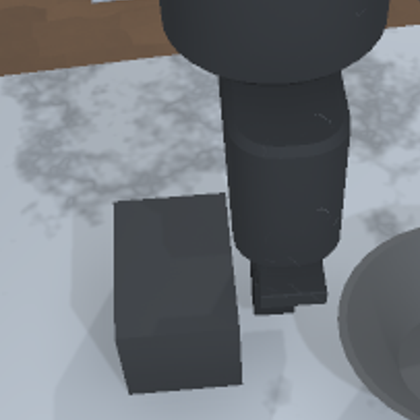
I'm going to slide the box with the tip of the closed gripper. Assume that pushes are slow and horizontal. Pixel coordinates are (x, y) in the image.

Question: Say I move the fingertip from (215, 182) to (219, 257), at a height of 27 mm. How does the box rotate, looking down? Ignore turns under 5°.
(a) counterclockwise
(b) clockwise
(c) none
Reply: b
